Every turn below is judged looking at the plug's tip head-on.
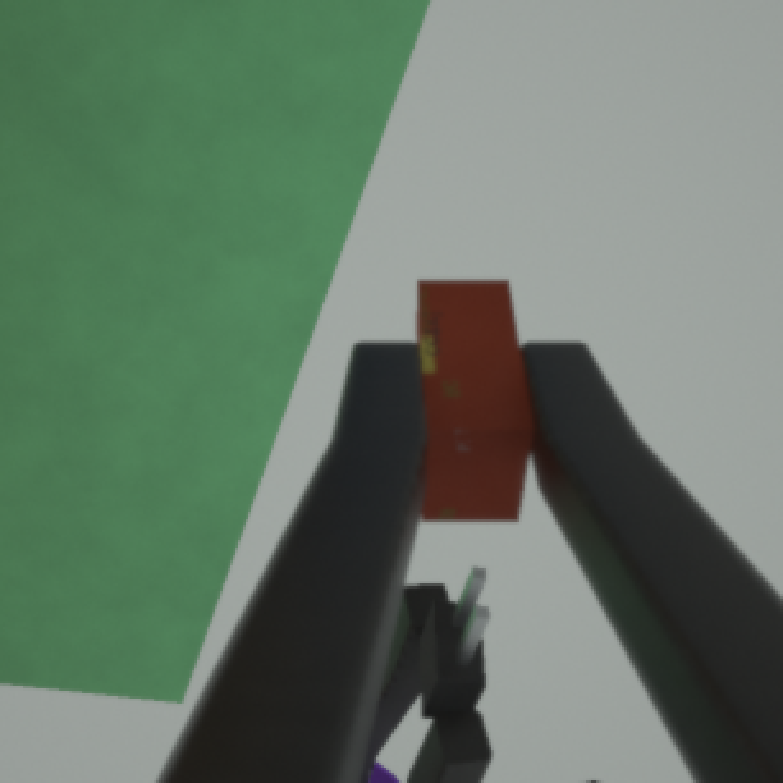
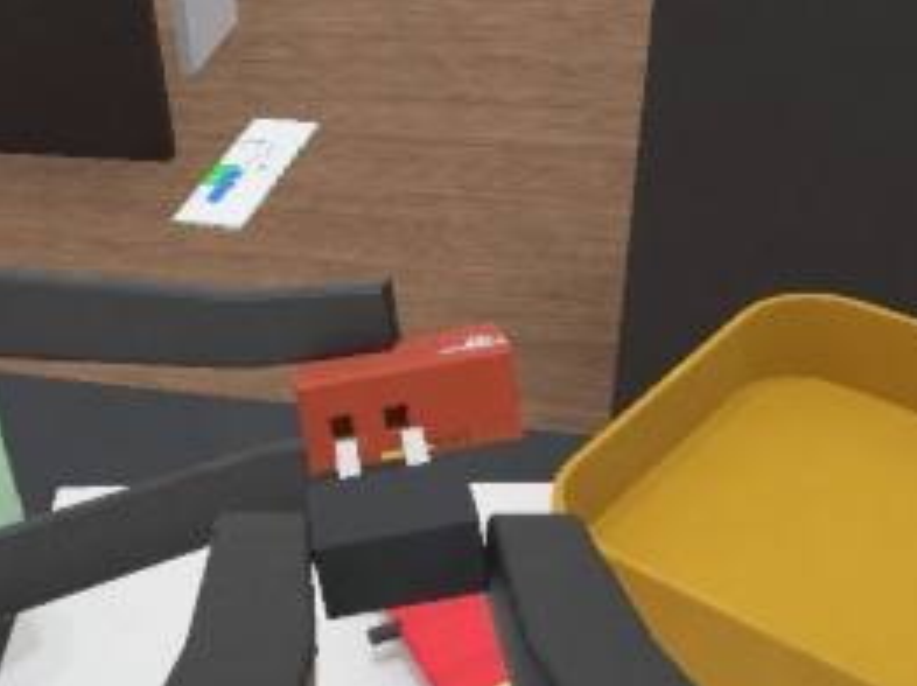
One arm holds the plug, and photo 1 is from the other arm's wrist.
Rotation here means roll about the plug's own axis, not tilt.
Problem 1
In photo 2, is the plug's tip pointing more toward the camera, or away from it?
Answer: away
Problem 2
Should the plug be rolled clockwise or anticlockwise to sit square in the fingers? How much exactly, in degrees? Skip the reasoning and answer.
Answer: 12 degrees anticlockwise
